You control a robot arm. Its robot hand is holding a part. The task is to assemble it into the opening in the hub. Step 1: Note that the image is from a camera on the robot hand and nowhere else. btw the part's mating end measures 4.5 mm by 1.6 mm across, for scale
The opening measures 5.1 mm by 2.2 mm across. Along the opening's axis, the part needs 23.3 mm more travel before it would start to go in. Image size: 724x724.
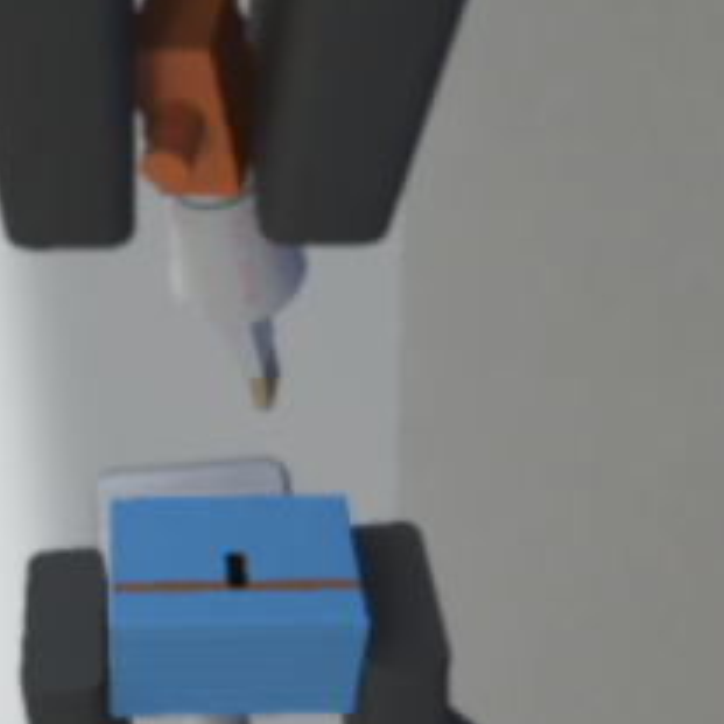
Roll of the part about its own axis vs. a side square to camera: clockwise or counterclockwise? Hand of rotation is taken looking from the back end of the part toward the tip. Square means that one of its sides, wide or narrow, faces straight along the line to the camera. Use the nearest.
clockwise

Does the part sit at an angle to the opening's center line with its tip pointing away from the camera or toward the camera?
away

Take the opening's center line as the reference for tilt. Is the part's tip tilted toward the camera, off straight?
No.

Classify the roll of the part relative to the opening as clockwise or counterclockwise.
clockwise

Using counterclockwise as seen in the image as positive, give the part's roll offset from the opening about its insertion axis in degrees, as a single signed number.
-17

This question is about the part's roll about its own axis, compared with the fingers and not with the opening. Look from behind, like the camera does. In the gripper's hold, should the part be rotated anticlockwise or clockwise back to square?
It should be rotated anticlockwise by 15 degrees.

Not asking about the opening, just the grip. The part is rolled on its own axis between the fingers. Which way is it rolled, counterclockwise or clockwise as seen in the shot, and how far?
Clockwise, 15°

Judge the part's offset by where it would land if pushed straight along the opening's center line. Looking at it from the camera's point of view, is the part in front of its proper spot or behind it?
behind

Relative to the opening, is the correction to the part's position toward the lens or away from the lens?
Toward the lens

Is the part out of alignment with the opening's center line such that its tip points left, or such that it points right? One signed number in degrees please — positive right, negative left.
11

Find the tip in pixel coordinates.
[267, 391]

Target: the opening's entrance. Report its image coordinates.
[236, 570]

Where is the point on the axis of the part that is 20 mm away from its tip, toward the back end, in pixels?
[232, 242]

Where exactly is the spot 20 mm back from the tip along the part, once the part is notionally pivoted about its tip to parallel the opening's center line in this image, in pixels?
[285, 196]

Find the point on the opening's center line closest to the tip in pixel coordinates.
[249, 397]

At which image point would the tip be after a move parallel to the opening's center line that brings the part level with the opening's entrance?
[252, 563]
